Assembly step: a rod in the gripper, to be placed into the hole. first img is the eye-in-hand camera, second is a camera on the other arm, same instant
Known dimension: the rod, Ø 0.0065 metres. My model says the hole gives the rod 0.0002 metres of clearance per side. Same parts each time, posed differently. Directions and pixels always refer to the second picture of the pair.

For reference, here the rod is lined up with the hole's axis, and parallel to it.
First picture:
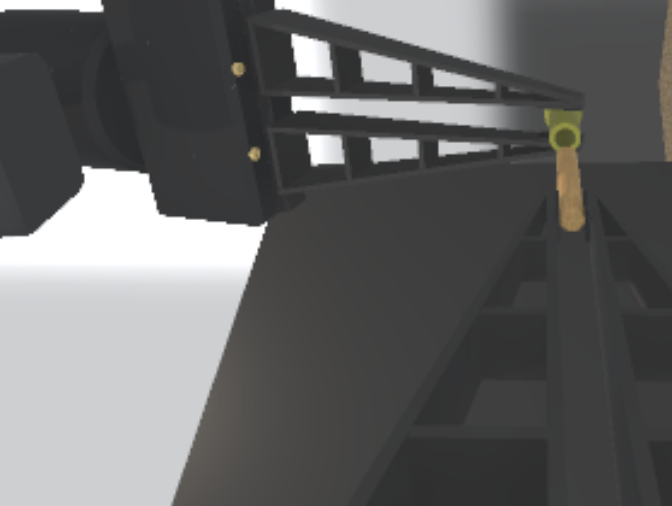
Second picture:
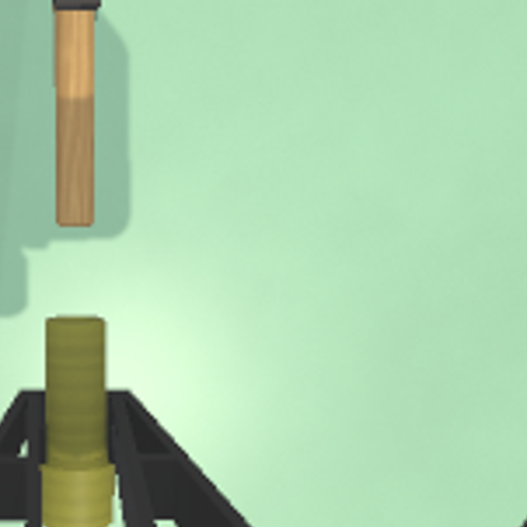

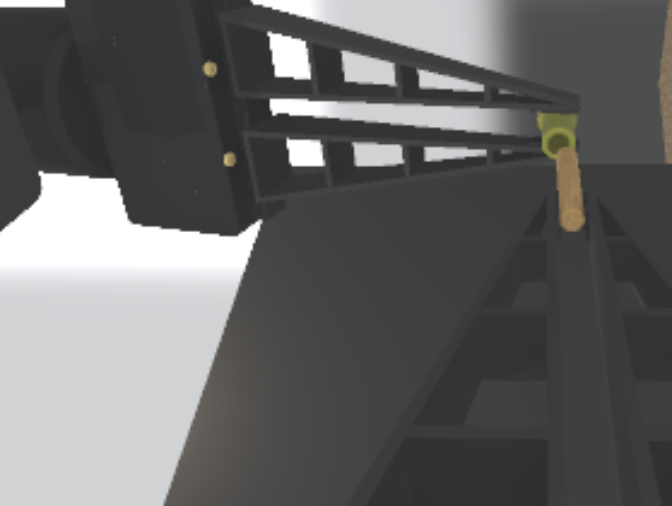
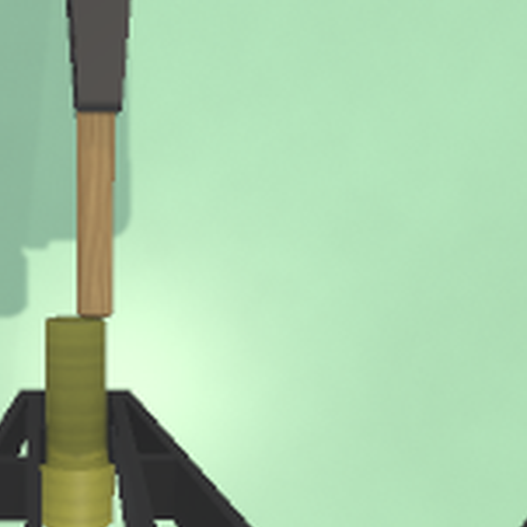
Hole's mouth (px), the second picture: [75, 319]
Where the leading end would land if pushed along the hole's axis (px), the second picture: [95, 317]

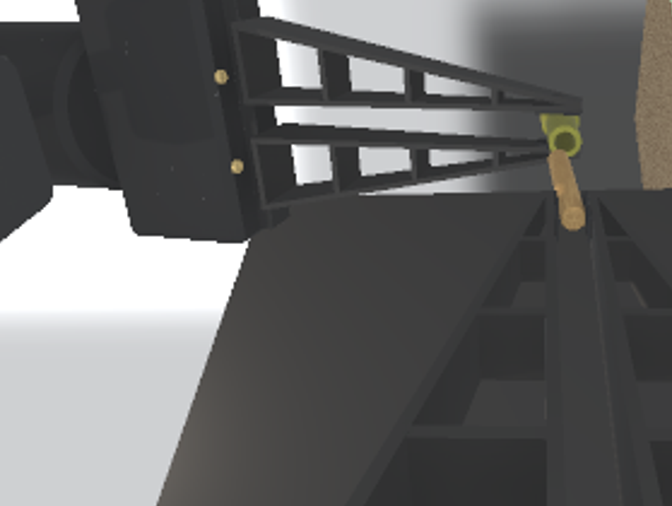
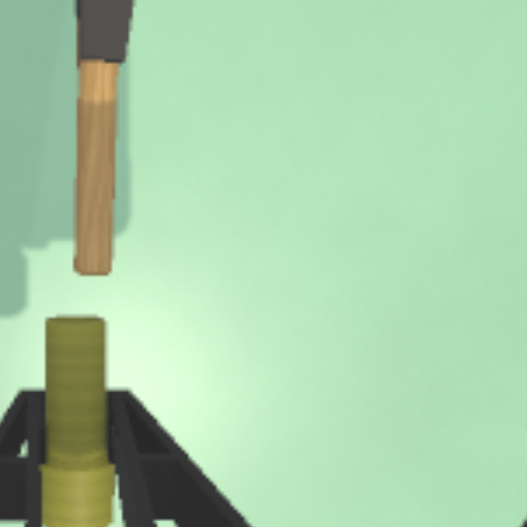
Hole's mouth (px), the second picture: [75, 319]
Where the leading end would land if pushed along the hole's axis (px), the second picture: [92, 320]

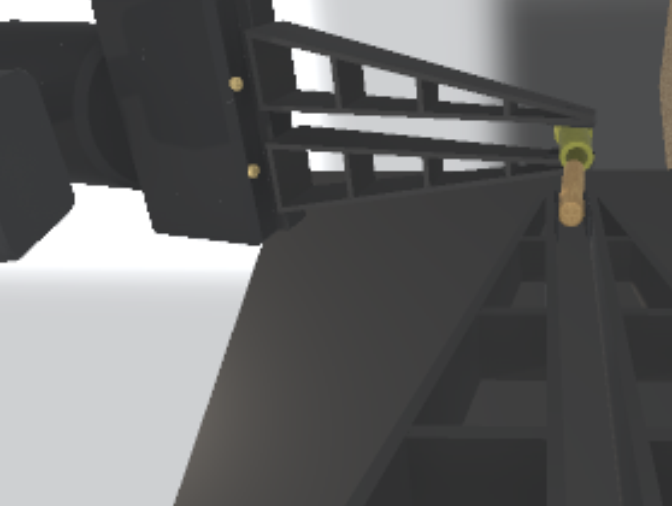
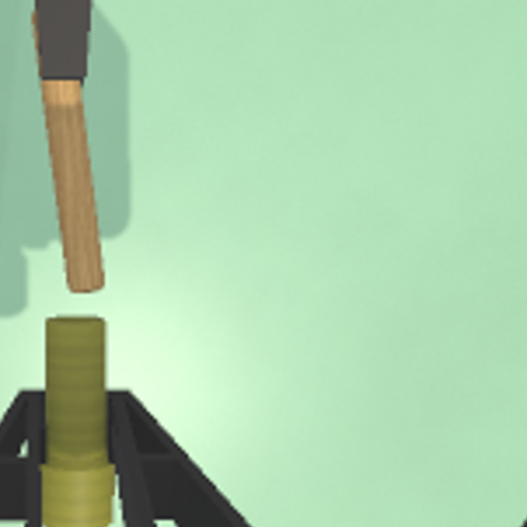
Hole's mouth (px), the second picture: [75, 319]
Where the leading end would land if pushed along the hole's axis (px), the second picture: [87, 319]

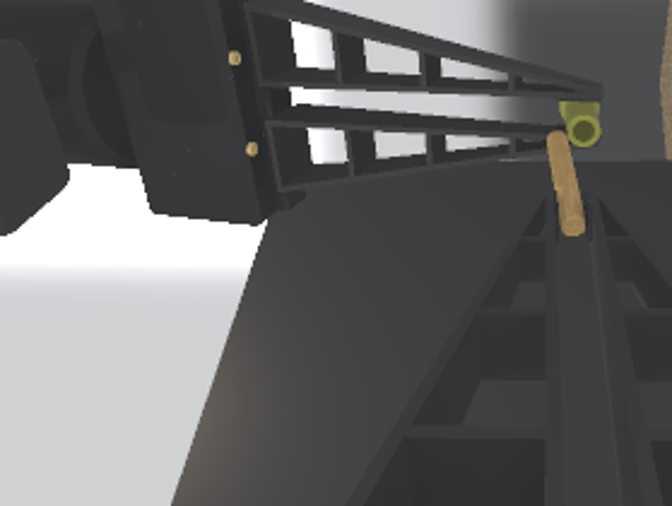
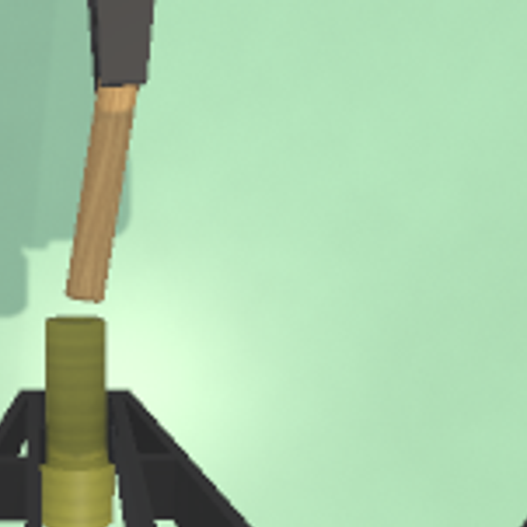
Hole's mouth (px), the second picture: [75, 319]
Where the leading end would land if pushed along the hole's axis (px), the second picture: [83, 325]

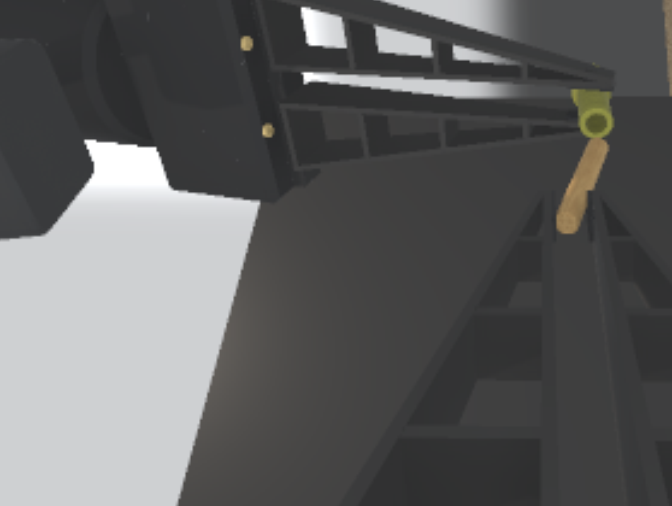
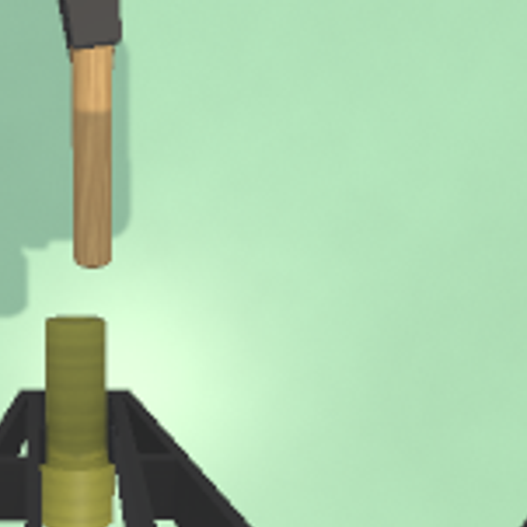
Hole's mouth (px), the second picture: [75, 319]
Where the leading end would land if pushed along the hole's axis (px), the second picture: [93, 318]
